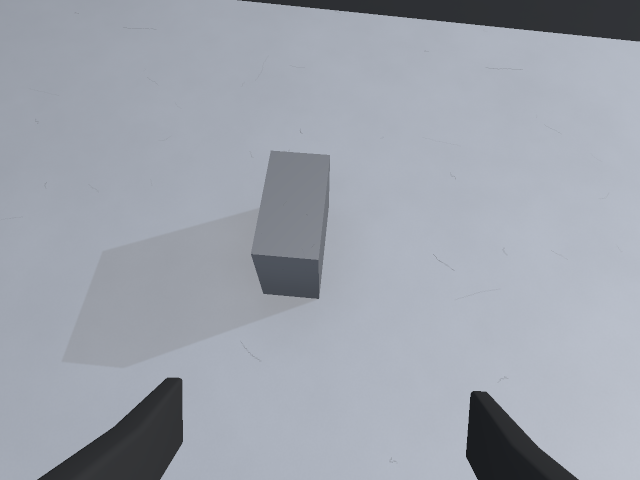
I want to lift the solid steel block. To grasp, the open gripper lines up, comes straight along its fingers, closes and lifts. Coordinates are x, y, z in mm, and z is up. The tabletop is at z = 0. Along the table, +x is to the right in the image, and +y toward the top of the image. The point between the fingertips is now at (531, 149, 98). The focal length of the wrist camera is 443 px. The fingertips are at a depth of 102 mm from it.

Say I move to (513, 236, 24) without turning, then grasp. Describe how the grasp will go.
It's held firmly, and lifts cleanly.
